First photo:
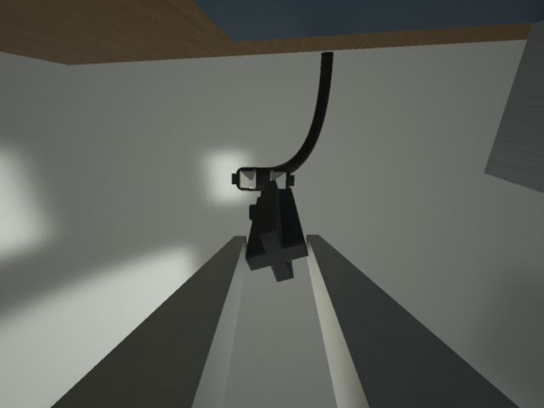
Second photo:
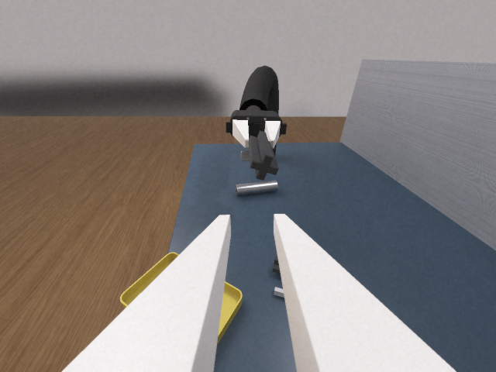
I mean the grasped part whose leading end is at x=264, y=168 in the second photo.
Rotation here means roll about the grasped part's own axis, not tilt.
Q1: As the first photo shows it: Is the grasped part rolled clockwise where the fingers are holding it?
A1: no
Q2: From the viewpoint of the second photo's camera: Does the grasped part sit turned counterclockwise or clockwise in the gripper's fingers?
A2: clockwise
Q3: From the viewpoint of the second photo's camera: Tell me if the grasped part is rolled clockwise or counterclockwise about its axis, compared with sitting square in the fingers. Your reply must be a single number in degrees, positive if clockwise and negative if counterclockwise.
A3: 16.3
